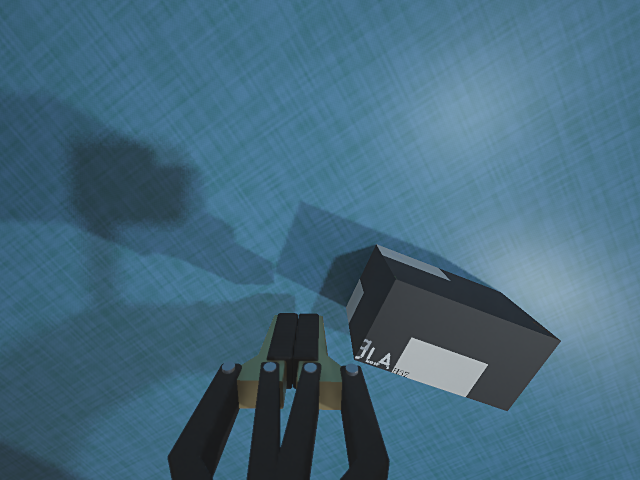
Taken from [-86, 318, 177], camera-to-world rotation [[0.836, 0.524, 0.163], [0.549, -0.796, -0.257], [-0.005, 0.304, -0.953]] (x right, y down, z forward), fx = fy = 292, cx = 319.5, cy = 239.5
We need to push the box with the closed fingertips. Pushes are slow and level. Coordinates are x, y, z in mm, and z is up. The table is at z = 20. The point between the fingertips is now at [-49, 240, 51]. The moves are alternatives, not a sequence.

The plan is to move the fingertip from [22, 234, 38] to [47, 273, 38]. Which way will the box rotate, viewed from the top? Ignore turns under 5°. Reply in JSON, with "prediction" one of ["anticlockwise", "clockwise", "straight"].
{"prediction": "anticlockwise"}

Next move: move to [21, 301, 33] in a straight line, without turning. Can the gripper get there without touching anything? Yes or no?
No

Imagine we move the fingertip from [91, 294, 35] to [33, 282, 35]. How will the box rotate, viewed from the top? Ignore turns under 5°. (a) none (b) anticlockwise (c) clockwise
a

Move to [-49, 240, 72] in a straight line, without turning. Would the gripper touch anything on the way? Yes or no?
No

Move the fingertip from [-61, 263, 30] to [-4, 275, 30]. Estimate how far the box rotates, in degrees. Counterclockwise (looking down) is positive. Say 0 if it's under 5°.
0

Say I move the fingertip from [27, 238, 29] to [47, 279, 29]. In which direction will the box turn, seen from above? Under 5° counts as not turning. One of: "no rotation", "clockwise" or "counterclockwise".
counterclockwise
